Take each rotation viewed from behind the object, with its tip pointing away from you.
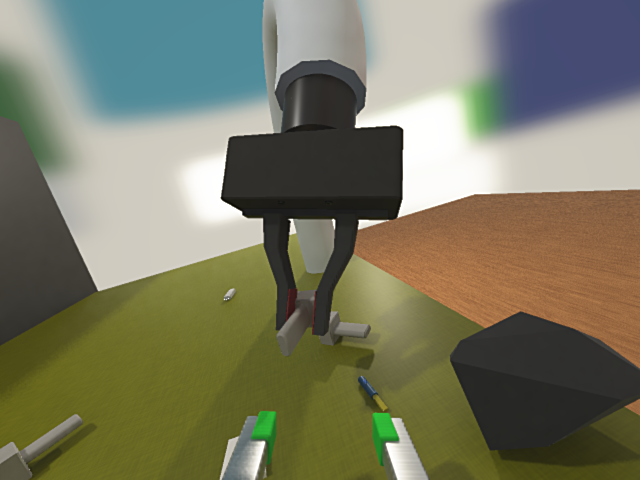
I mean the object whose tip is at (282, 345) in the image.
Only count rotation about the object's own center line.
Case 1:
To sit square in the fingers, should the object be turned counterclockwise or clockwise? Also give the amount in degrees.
Counterclockwise, 13°
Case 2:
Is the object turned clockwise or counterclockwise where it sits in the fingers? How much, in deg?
Clockwise, 13°
